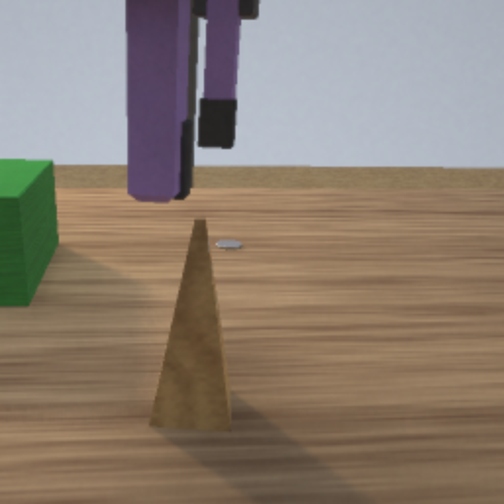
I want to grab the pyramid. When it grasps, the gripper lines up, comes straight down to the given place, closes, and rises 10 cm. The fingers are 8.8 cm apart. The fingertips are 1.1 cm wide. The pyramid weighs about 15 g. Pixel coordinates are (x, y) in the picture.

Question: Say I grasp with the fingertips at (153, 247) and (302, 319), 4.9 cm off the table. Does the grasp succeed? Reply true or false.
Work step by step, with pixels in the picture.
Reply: Way in: clear.
The fingers overlap it by 0.4 cm from their tips.
They only catch its edge, so the first finger pushes it aside.
Answer: false
